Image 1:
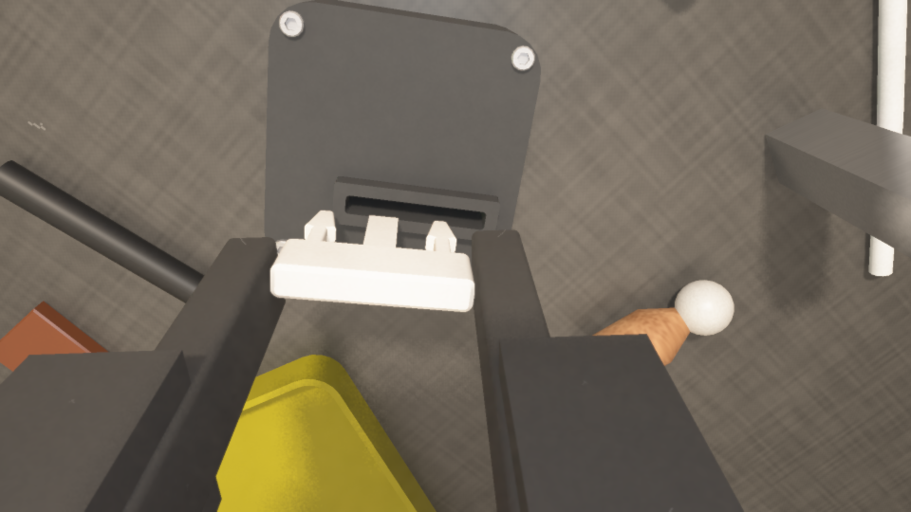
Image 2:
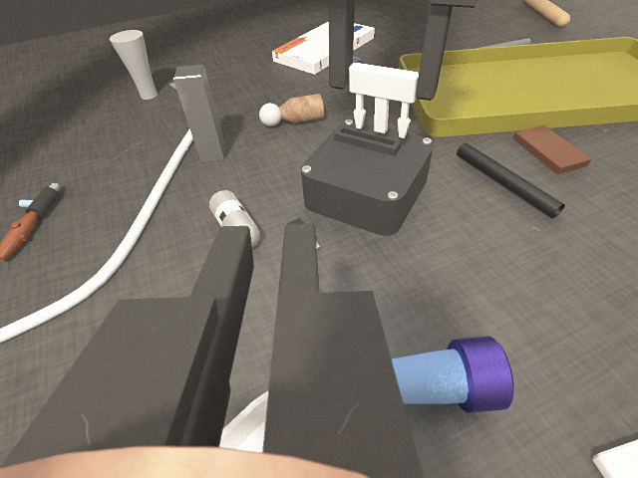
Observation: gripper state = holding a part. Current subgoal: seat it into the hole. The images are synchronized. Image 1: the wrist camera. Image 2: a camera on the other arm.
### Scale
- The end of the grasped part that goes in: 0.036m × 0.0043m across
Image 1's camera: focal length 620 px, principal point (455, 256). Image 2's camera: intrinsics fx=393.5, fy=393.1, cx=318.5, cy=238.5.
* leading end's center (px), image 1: (383, 223)
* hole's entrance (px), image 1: (415, 212)
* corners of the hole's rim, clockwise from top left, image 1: (346, 195), (486, 212), (483, 230), (344, 213)
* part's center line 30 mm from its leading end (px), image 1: (376, 270)
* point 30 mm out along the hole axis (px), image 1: (413, 259)
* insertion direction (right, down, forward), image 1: [-0.04, -0.40, 0.91]
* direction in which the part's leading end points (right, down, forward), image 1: [-0.06, -0.38, 0.92]
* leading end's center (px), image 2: (380, 131)
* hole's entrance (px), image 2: (367, 136)
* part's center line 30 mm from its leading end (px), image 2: (382, 86)
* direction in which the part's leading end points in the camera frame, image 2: [0.08, 0.66, 0.75]
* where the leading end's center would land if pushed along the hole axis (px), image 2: (380, 137)
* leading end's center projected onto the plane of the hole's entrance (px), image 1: (384, 217)
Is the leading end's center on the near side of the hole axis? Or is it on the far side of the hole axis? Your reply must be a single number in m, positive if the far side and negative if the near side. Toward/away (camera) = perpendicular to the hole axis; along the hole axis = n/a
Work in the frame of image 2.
-0.001
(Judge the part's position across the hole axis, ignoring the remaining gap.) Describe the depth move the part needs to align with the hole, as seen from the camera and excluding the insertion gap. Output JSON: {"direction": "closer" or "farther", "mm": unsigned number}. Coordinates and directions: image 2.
{"direction": "farther", "mm": 1}
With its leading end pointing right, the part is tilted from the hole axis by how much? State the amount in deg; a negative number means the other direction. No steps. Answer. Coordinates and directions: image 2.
+1
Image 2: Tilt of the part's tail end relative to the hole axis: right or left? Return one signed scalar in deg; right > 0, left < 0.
-1
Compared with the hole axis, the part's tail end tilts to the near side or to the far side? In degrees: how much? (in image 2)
near side, 1°
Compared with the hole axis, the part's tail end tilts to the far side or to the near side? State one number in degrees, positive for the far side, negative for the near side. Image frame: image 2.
-1
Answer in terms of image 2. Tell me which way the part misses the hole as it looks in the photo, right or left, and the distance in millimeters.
Right, 8 millimeters
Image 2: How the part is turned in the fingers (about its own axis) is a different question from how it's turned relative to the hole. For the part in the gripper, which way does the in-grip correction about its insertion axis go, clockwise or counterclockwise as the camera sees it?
counterclockwise
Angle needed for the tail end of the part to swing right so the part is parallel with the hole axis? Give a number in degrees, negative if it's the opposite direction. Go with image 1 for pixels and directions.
-1
